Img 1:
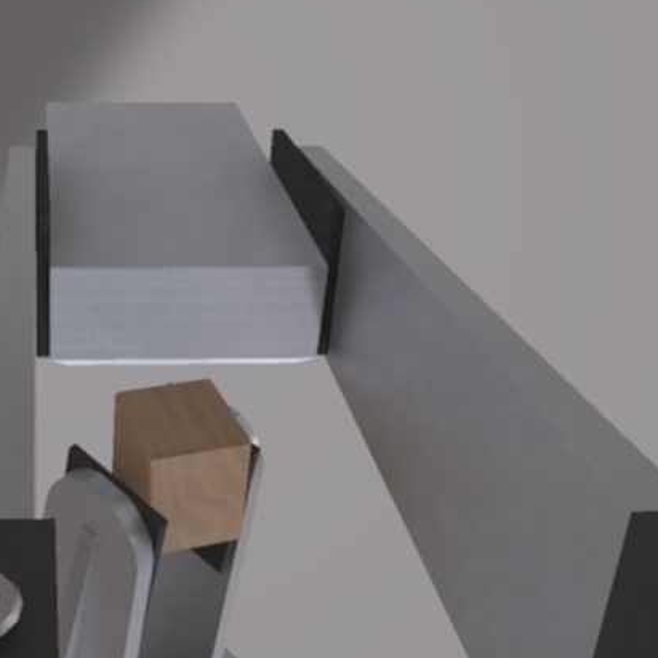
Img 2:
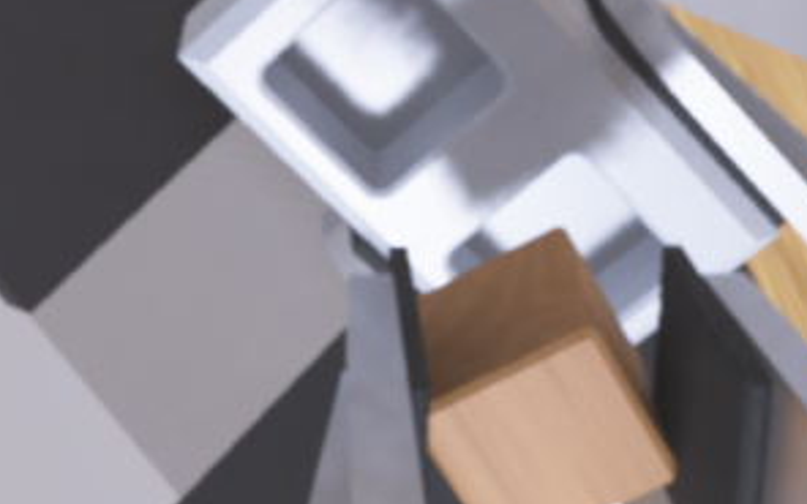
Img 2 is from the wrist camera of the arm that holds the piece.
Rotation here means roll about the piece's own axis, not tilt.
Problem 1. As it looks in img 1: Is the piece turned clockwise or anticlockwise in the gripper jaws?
clockwise

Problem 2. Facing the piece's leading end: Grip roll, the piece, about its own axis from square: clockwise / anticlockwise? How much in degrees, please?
clockwise, 30°
